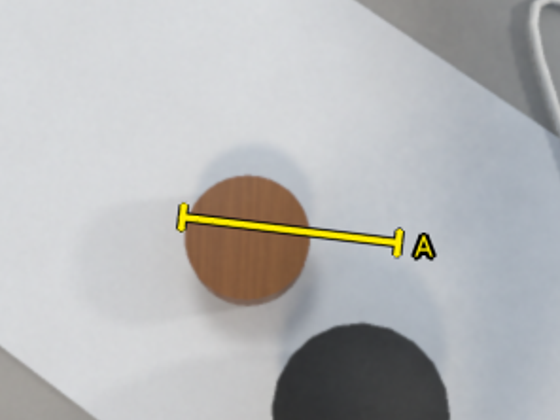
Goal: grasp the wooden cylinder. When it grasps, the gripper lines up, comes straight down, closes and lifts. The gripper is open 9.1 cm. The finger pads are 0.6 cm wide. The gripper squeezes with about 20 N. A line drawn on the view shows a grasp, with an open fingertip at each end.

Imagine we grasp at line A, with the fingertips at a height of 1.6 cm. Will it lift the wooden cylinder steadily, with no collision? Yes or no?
Yes
